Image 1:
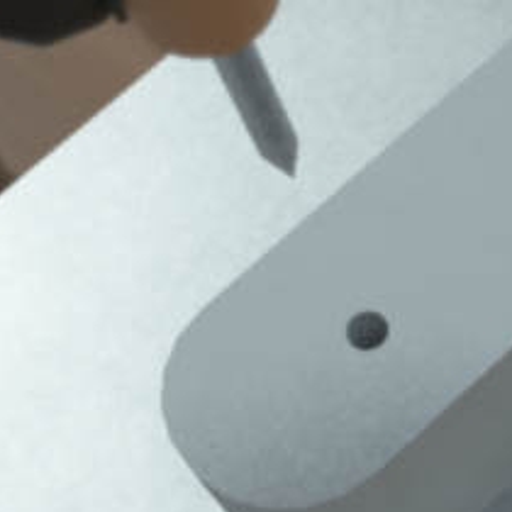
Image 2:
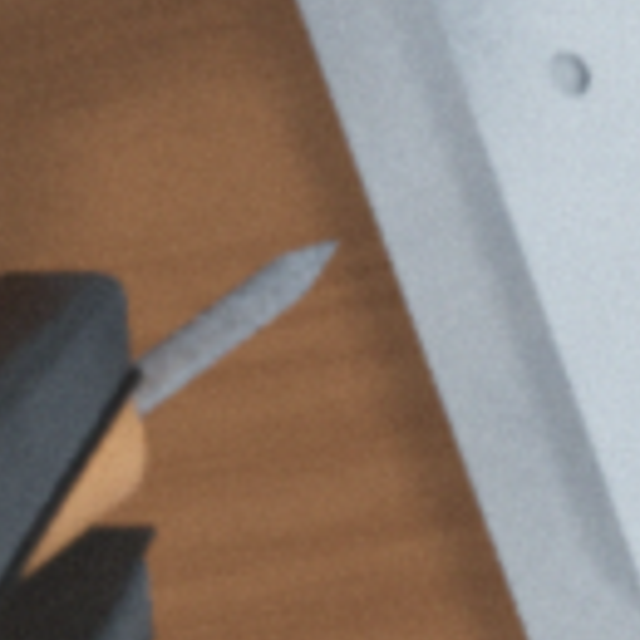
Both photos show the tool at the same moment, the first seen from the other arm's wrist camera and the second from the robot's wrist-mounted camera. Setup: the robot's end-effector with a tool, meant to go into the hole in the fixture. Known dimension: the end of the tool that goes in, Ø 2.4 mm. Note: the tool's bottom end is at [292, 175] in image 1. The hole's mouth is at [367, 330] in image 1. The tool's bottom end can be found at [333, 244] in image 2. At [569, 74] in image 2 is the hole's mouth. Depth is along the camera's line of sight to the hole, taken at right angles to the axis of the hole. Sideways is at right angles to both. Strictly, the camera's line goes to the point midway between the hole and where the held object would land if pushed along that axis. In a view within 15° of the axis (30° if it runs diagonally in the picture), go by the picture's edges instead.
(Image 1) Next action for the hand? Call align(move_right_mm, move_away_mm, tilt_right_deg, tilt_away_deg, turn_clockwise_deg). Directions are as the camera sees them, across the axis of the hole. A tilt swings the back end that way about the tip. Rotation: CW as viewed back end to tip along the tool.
align(0.0, 0.1, 0, 0, 0)

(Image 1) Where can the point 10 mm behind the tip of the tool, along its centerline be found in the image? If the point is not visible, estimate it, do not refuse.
[248, 84]

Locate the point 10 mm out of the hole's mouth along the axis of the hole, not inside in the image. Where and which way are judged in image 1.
[336, 265]

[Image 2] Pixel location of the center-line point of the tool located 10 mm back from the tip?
[205, 337]

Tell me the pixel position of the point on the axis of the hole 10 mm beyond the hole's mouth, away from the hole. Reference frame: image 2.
[471, 145]

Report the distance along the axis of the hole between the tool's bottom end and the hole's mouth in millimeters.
22.2 mm

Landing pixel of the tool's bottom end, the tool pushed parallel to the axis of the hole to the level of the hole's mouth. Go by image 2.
[567, 74]

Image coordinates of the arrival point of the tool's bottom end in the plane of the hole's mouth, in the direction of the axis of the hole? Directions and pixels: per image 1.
[368, 332]
